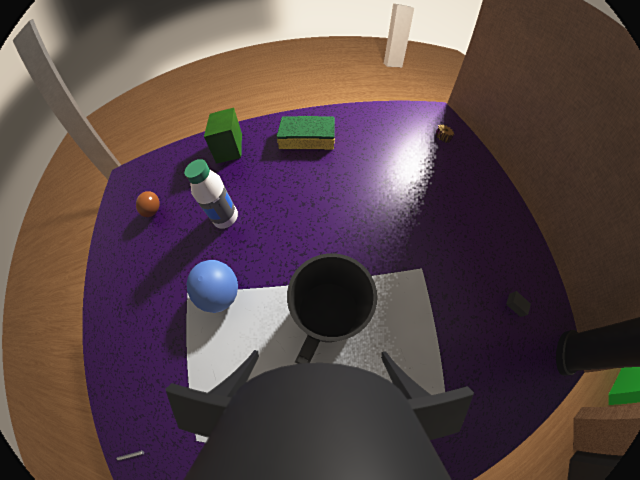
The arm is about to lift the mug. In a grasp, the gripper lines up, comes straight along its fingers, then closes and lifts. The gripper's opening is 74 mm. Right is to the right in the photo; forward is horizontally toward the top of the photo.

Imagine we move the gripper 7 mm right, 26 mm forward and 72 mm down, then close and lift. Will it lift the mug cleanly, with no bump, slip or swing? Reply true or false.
true
